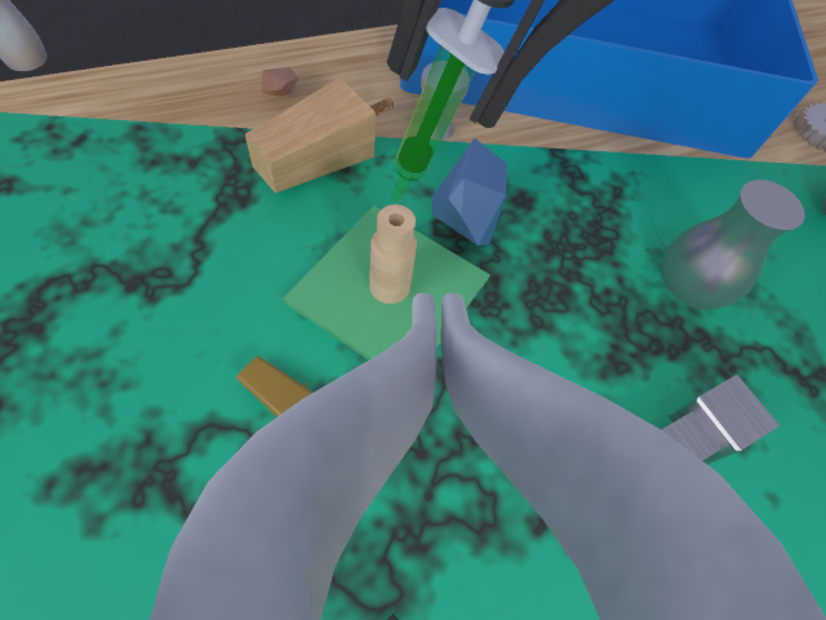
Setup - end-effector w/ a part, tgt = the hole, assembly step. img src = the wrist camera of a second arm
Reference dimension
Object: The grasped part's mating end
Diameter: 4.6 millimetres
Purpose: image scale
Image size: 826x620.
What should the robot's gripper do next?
Swing the part's rear end 12° to the left and 5° further from the camera, pivoting on its bottom. Move the part 0.7 mm to the right and 1.1 mm nearer to the camera. Then push it straight in.
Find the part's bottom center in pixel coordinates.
(396,197)
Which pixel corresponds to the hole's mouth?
(396,219)
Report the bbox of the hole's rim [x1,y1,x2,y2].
[388, 213, 404, 226]
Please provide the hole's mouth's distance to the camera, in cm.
20.1 cm
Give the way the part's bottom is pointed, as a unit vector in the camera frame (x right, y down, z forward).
[-0.29, 0.39, 0.88]
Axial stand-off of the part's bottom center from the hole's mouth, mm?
10.8 mm
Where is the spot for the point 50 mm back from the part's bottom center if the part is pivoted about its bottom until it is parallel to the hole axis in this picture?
(408,74)
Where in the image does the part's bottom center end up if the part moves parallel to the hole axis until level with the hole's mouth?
(394,217)
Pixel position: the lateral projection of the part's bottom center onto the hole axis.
(398,200)
